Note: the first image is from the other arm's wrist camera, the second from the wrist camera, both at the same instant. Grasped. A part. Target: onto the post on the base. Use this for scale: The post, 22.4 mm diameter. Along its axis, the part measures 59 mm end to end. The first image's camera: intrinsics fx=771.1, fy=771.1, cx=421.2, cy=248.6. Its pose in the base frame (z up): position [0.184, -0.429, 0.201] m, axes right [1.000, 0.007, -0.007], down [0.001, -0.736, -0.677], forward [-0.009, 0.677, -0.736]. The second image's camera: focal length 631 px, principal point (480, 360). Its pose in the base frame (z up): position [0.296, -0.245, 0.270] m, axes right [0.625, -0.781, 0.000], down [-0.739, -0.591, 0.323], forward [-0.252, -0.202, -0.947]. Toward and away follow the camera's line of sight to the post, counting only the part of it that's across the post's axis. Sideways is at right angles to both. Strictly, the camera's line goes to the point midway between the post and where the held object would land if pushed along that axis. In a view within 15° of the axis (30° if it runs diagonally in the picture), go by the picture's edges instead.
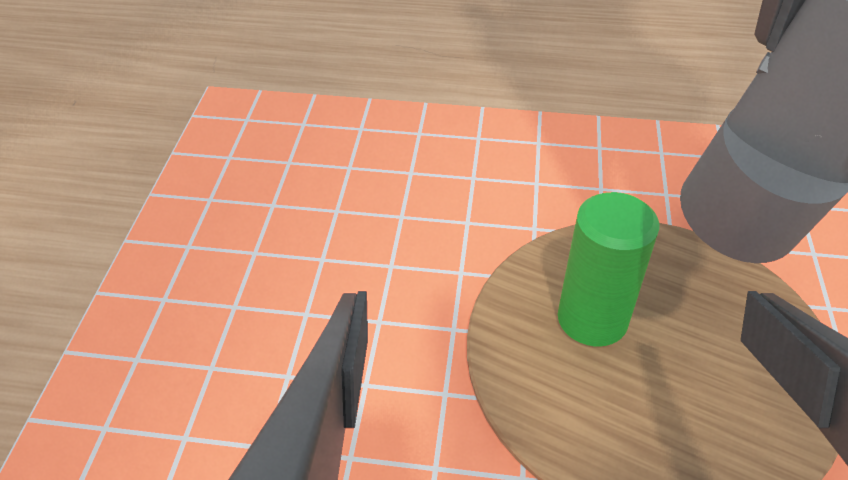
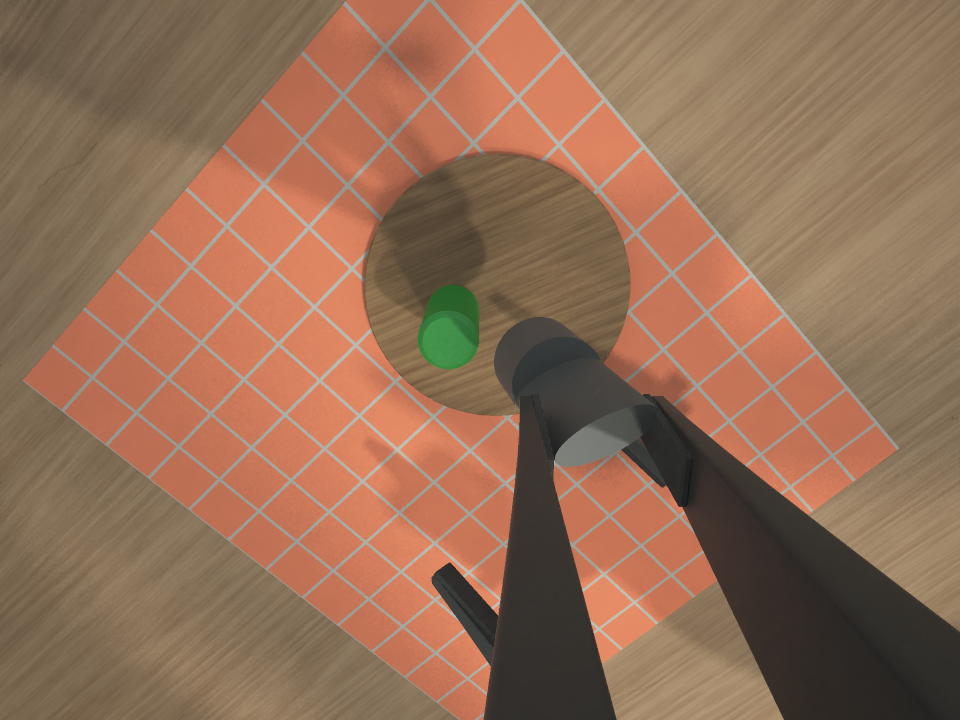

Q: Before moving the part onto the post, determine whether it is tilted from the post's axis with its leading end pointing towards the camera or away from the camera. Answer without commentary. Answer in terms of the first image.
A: Away
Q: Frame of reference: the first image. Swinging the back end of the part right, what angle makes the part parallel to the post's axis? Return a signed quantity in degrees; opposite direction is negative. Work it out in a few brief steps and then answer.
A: Leading end at (738, 212)
30 mm back along its center line: (808, 124)
If it were straight, that would be at (782, 107)
The difference has a component of 29.8 px right
At about 5.34 px/mm, that's 29.8 / 5.34 = 5.6 mm
Its back end leans asin(5.6 / 30) = 11° that way, so its leading end points left
Answer: -11
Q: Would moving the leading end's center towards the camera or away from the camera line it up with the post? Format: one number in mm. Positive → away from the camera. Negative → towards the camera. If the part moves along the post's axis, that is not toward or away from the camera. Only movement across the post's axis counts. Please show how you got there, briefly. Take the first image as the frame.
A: The first image: leading end at (738, 212), post at (619, 215)
The second image: leading end at (536, 358), post at (447, 342)
Let g be the gap along the axis, d the offset away from the first image's camera, and s the offset to the right in the first image
s ≈ 27.2 mm
In the first image it looks 6.9 mm out along the axis: 0.73 g + 0.68 d - 0.06 s = 6.9
In the second image it looks 0.8 mm out along the axis: 0.3 g - 0.76 d - 0.57 s = 0.8
Solving: g = 23.2 mm, d = -12.3 mm
Answer: 12.3
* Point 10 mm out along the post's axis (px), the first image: (626, 188)
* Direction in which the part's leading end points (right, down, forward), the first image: [-0.12, 0.54, 0.83]
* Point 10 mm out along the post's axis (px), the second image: (446, 350)
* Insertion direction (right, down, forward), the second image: [0.00, -0.32, 0.95]
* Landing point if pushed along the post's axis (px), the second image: (530, 338)
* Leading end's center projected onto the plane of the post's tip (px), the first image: (711, 277)
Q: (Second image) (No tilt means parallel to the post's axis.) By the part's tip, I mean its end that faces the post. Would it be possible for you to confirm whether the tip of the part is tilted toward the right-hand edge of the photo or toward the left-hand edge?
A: It is tilted toward the left-hand edge.
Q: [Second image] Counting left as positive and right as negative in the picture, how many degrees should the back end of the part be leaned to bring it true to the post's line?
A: 12°
